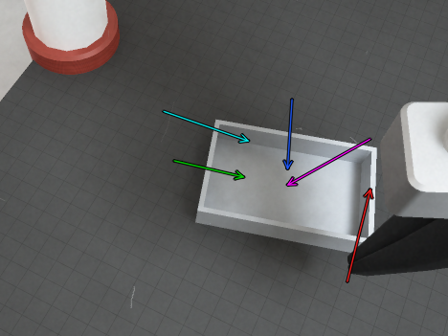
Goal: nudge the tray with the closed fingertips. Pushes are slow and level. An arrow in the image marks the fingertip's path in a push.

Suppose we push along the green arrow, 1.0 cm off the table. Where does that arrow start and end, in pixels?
From (174, 160) to (243, 176)

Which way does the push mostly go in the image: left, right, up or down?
right

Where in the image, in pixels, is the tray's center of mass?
(284, 187)

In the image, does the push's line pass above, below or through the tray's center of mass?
Through it

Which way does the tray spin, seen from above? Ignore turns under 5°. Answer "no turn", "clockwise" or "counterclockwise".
no turn
